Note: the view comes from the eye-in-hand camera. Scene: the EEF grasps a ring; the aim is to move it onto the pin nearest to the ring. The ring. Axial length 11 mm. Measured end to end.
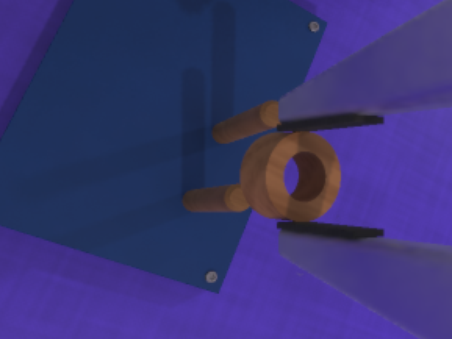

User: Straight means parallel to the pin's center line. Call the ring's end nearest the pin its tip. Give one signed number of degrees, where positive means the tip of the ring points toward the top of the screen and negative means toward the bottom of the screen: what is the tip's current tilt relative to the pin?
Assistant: 5
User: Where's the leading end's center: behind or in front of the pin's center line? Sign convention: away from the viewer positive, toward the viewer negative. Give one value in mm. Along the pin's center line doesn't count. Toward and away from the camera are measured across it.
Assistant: -1
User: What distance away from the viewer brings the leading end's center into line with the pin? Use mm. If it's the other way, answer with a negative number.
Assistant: 1
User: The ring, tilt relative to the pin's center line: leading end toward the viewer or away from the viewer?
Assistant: Toward
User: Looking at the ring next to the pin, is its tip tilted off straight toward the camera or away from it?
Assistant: Its tip is tilted off toward the camera.
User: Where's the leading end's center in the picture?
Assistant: [278, 175]
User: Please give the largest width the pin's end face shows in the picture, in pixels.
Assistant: 20 px
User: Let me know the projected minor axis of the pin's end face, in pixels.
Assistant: 19 px
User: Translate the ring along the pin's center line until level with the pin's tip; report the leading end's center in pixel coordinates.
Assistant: [233, 182]
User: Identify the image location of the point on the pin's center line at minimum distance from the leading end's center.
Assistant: [285, 194]
